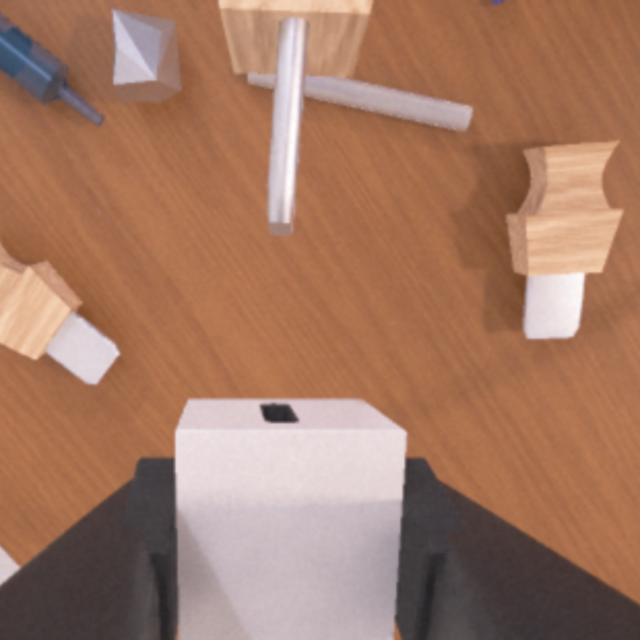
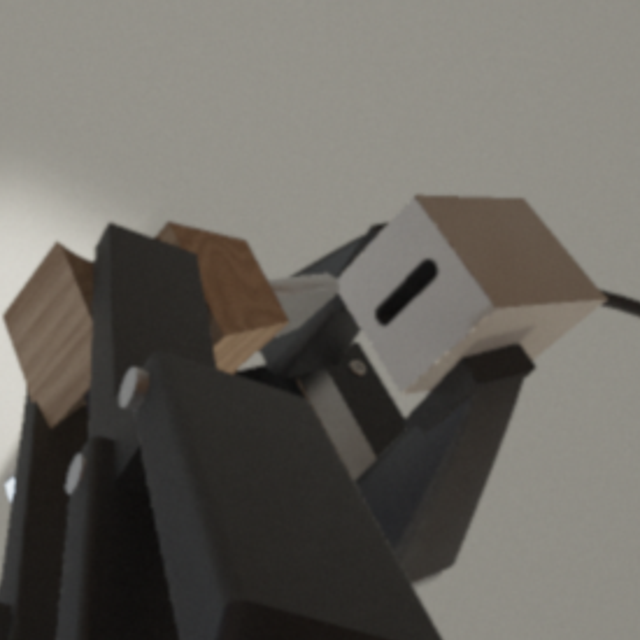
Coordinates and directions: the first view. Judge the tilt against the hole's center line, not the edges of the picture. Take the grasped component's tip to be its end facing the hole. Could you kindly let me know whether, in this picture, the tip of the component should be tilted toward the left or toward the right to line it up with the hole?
The tip should be tilted toward the right.
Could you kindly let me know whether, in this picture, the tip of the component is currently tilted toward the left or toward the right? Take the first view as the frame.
The tip is tilted toward the left.
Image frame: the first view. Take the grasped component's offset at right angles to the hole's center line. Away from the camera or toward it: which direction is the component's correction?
Away from the camera.
